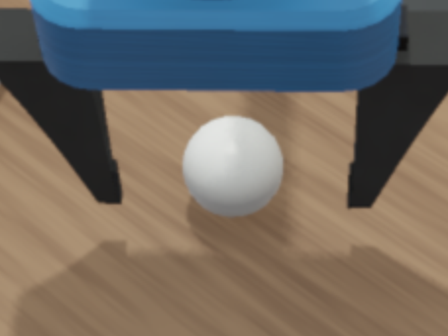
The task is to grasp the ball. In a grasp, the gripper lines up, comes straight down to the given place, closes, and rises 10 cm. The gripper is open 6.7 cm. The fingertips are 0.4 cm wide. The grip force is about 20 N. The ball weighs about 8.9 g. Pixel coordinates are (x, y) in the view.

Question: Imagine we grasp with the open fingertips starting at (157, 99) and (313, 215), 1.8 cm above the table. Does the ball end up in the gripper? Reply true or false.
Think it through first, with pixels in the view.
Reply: Way in: clear.
The fingers overlap it by 1.3 cm from their tips.
Width at the pads: 2.9 cm
Once gripped, the pads press on it about 10° from head-on.
Weight: about 8.9 g
Center of mass: (232, 166), 0.2 cm horizontally from the middle of where it's gripped
The pads can hold that.
Answer: true
